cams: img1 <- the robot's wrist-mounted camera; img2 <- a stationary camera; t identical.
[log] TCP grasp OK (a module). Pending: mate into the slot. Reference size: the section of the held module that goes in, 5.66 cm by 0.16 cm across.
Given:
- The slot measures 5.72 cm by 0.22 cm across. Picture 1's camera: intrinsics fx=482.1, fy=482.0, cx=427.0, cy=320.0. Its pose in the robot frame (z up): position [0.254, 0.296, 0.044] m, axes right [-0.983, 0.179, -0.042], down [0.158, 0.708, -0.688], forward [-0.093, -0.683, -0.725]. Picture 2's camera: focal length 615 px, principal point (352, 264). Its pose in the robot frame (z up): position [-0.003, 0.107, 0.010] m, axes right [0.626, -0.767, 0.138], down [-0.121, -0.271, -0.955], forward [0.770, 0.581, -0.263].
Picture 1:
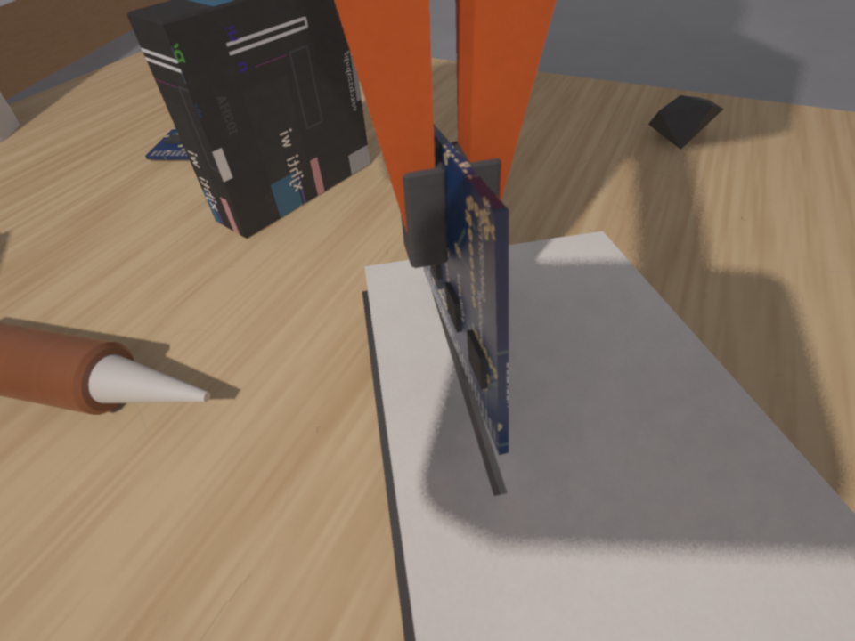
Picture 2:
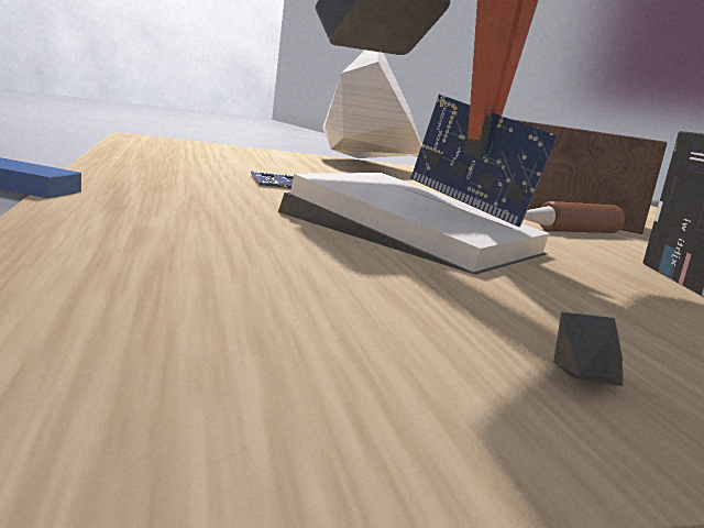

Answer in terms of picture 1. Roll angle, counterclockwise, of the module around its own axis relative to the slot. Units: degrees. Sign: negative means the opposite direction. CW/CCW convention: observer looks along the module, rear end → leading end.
2
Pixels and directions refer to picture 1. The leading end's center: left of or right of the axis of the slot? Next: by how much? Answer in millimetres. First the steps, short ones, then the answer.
Leading end at (456, 341), slot at (459, 363)
Gap along the axis ≈ 3.4 mm
Pushed straight in, it lands at (456, 353)
Its miss has a component of 2.2 px left
Scale that way ≈ 5.01 px/mm
Offset = 2.2 / 5.01 = 0.4 mm
Final answer: 0.4 mm left
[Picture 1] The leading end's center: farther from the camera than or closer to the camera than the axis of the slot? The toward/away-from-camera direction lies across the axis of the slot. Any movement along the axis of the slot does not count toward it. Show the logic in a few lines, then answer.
Picture 1: leading end at (456, 341), slot at (459, 363)
Picture 2: leading end at (462, 202), slot at (455, 207)
Let g be the gap along the axis, d the offset away from picture 1's camera, and s the offset to the right in picture 1
s ≈ -0.4 mm
In picture 1 it looks 4.3 mm out along the axis: 0.69 g + 0.72 d = 4.3
In picture 2 it looks 3.1 mm out along the axis: 0.98 g - 0.12 d - 0.15 s = 3.1
Solving: g = 3.4 mm, d = 2.7 mm
Final answer: farther
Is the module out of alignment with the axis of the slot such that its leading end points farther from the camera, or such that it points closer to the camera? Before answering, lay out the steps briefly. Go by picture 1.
Leading end at (456, 341)
30 mm back along its center line: (444, 197)
If it were straight, that would be at (452, 202)
The difference has a component of 6.0 px farther from the camera
At about 2.96 px/mm, that's 6.0 / 2.96 = 2.0 mm
Its rear end leans asin(2.0 / 30) = 4° that way, so its leading end points closer to the camera
Final answer: closer
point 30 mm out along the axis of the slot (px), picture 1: (456, 230)
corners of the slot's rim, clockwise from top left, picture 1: (428, 281), (437, 279), (507, 491), (493, 494)
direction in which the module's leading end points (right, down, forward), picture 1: [0.10, 0.79, 0.60]
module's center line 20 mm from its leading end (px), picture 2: (478, 158)
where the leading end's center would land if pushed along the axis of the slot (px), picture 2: (460, 209)
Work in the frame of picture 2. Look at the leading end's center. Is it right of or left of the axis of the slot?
right
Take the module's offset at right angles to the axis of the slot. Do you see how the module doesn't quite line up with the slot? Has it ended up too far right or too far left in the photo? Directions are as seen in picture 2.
It's ended up too far right.
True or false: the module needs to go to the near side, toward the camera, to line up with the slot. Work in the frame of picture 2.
False
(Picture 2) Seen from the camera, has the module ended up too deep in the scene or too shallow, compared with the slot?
Too shallow
